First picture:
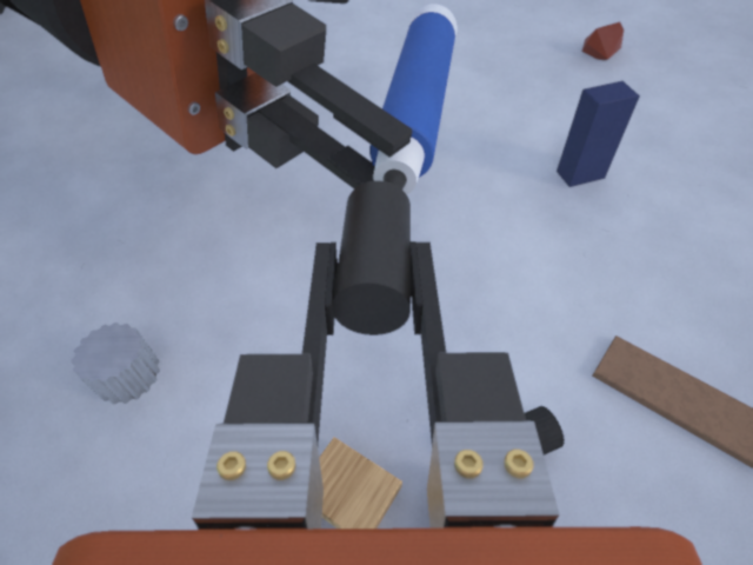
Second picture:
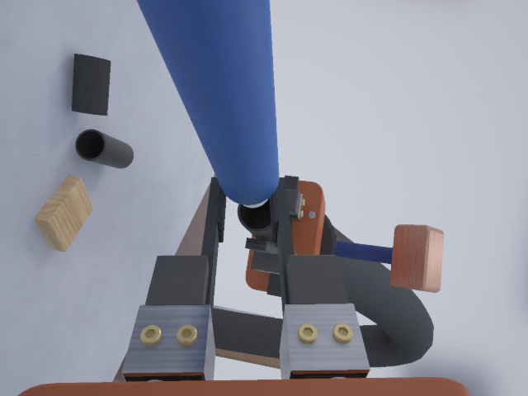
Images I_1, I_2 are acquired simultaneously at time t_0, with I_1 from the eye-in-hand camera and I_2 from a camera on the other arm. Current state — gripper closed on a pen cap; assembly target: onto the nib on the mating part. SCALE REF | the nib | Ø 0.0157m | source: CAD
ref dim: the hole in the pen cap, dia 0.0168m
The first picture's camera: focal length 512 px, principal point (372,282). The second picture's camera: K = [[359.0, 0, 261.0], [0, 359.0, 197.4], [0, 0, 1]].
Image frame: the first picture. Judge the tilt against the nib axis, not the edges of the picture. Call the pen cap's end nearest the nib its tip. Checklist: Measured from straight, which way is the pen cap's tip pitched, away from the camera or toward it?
The tip is pitched 3° away from the camera.
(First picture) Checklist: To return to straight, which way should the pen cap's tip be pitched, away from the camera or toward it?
The tip should be pitched 3° toward the camera.
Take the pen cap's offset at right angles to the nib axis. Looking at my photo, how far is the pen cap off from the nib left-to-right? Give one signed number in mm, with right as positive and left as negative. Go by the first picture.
-2.7 mm
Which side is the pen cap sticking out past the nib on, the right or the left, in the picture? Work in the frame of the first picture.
left
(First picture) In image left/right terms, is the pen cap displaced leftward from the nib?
Yes
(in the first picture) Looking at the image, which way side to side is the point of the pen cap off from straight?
Left
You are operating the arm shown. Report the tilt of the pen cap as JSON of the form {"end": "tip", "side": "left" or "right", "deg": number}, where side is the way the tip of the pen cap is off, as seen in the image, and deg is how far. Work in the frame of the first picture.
{"end": "tip", "side": "left", "deg": 7}
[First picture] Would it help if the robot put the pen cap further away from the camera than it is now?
Yes
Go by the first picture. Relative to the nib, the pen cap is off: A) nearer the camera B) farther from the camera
A
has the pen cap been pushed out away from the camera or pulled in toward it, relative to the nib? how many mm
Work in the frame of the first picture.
pulled in toward the camera, 0.9 mm
